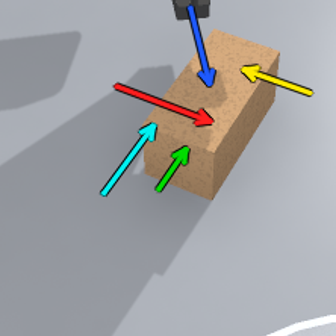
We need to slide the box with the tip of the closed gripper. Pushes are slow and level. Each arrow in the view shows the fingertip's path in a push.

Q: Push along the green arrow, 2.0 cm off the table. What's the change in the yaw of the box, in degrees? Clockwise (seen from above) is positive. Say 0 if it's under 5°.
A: 0
